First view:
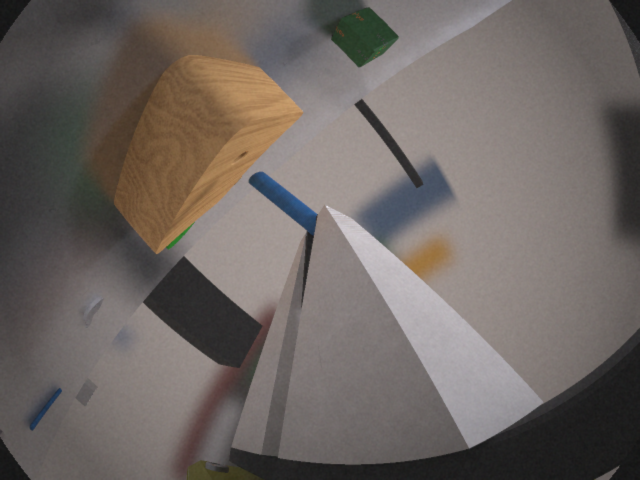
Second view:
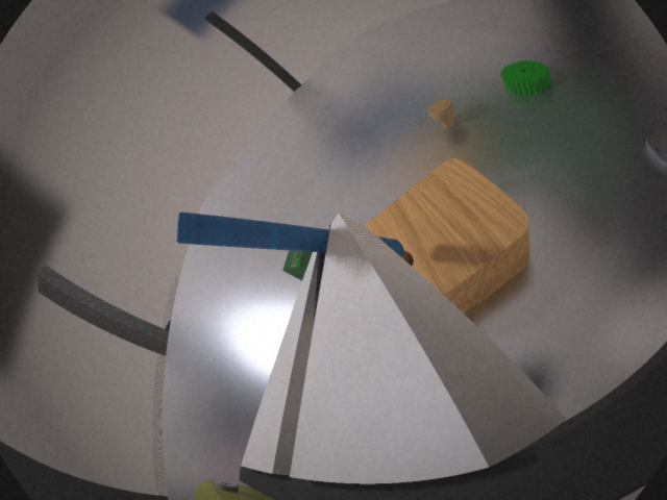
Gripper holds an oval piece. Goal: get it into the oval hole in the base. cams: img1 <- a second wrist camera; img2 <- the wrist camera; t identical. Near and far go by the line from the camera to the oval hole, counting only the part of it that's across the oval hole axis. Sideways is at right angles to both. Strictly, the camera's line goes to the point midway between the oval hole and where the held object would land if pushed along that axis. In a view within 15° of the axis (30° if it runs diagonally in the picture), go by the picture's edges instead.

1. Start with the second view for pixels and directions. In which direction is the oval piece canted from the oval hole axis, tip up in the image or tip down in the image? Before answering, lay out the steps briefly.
Tip at [397, 248]
50 mm back along its center line: [294, 237]
If it were straight, that would be at [316, 171]
The difference has a component of 61.7 px down in the image
At about 3.37 px/mm, that's 61.7 / 3.37 = 18.3 mm
Its tail end leans asin(18.3 / 50) = 21° that way, so its tip points up in the image
Answer: Up

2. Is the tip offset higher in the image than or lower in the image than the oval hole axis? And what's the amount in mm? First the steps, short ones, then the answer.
Tip at [397, 248], oval hole at [406, 258]
Gap along the axis ≈ 9.7 mm
Pushed straight in, it lands at [407, 258]
Its miss has a component of 1.6 px up in the image
Scale that way ≈ 2.18 px/mm
Offset = 1.6 / 2.18 = 0.7 mm
Answer: Higher, 0.7 mm
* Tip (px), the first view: [255, 177]
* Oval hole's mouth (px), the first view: [240, 157]
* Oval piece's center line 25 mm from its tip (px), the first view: [306, 217]
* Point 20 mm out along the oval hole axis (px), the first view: [275, 195]
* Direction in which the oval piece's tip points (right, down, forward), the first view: [-0.77, -0.63, 0.10]
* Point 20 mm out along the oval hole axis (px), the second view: [384, 237]
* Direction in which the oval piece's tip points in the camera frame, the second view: [0.77, 0.06, 0.63]
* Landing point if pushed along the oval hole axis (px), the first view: [239, 159]
